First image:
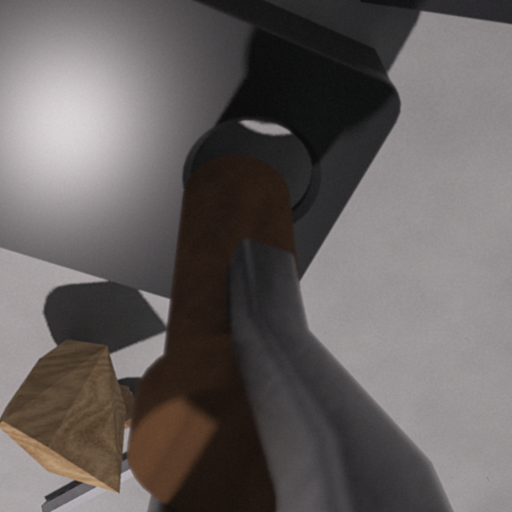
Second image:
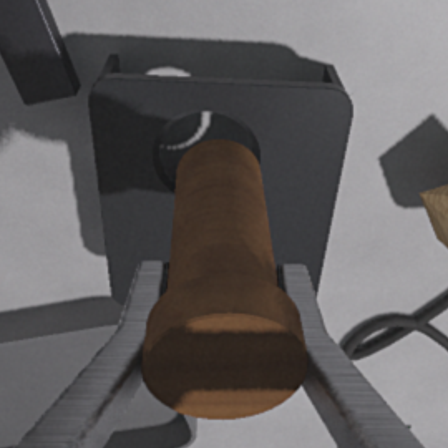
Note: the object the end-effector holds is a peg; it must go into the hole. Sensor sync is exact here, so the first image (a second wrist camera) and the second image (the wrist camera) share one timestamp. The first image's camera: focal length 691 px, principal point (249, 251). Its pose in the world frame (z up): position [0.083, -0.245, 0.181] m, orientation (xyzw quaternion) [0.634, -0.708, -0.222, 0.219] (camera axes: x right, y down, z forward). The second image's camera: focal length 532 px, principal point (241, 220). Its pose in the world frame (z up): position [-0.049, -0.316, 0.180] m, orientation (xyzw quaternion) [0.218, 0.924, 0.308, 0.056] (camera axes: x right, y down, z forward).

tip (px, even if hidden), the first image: (236, 198)
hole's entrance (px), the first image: (251, 180)
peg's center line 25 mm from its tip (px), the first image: (236, 260)
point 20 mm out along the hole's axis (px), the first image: (254, 224)
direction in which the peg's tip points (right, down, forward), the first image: [-0.01, -0.61, 0.80]
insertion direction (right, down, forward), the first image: [-0.03, -0.59, 0.81]
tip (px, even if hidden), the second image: (218, 173)
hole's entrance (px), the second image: (206, 158)
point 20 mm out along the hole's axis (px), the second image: (205, 193)
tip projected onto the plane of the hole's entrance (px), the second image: (218, 166)
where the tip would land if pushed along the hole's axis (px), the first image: (236, 189)

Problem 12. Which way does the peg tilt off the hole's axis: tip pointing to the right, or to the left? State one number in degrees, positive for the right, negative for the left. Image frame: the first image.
1

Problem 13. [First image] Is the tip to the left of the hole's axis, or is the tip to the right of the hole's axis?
left

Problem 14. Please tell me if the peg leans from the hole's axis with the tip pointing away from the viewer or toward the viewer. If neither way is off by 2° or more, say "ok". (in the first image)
ok

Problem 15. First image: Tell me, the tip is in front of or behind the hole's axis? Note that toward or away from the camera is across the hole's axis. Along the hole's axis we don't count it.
behind
